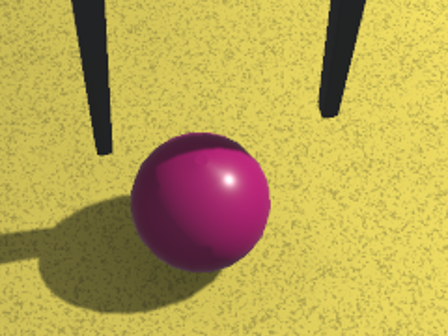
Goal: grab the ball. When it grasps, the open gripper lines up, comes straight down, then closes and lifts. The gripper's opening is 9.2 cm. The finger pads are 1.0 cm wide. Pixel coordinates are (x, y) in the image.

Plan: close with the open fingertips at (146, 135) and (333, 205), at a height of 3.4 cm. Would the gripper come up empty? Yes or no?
Yes
